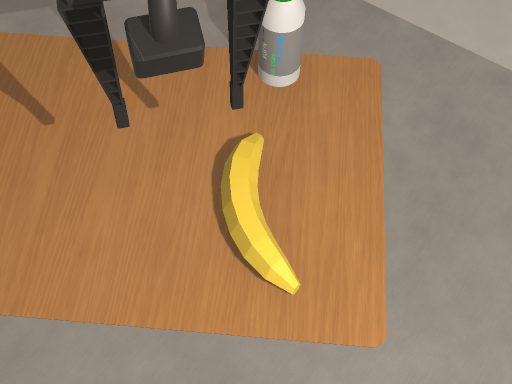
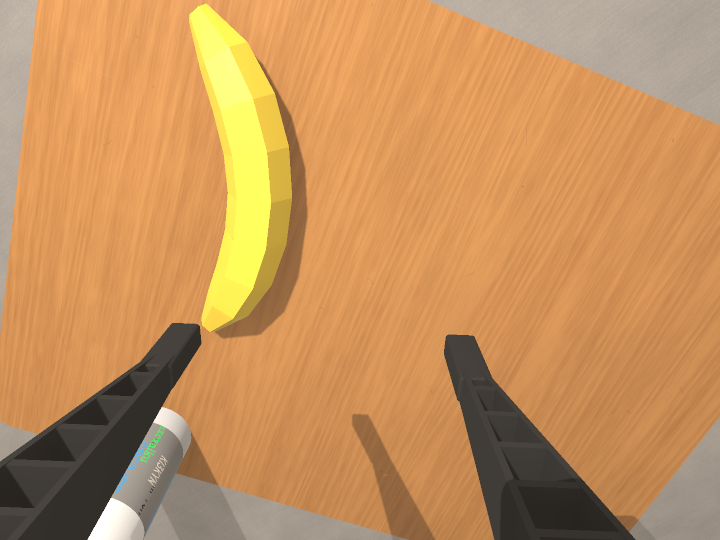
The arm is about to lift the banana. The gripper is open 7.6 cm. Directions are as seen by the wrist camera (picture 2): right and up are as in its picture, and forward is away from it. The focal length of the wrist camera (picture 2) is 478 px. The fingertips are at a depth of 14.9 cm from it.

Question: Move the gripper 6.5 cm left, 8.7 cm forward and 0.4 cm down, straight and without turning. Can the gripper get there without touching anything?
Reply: Yes.

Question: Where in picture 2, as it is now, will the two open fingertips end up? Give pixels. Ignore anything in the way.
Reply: (127, 318) and (281, 324)
